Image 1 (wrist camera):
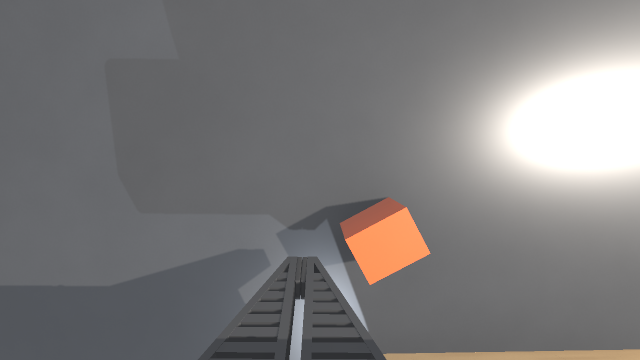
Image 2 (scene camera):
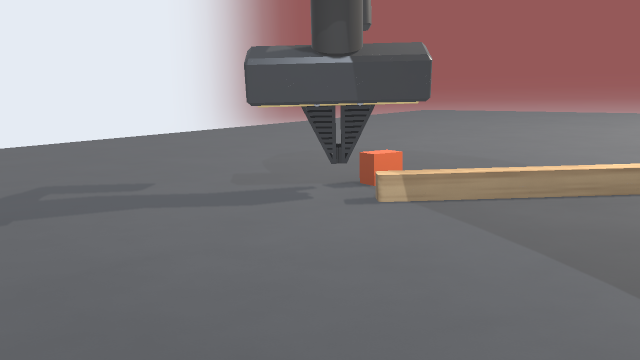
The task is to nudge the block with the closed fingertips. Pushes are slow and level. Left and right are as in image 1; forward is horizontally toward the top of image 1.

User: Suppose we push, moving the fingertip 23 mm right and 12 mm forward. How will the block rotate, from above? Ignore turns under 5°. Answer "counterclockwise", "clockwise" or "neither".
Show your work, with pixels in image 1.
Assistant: The push goes from (302, 265) to (354, 239).
In image 1, it goes mostly right.
The center of mass is at (380, 236). Projected to the push's height, it's at (384, 242).
The push's line passes above the center of mass.
Pushing right, above the center of mass, turns it clockwise.
Answer: clockwise

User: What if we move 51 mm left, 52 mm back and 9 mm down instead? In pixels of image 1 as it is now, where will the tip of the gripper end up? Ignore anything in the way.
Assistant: (202, 357)

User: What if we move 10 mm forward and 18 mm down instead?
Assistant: (305, 231)

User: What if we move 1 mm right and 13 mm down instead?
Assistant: (306, 253)

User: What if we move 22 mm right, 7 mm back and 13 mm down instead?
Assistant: (347, 267)

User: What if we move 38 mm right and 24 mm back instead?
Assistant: (386, 316)

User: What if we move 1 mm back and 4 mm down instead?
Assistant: (303, 264)
